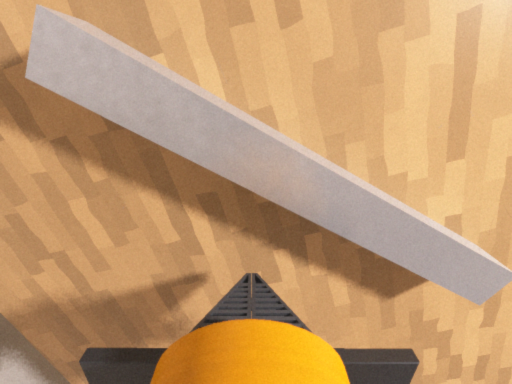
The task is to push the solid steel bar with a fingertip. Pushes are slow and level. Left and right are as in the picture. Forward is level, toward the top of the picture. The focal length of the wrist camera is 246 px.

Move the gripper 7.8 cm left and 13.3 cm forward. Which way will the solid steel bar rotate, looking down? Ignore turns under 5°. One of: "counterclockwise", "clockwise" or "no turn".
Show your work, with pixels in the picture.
The push goes from [251, 277] to [44, 9].
In the picture, it goes mostly up.
The center of mass is at [311, 183]. Projected to the push's height, it's at [314, 190].
The push's line passes left of the center of mass.
Pushing up, left of the center of mass, turns it clockwise.
Answer: clockwise

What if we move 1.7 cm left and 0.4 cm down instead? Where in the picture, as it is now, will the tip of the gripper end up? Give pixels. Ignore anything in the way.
[225, 272]
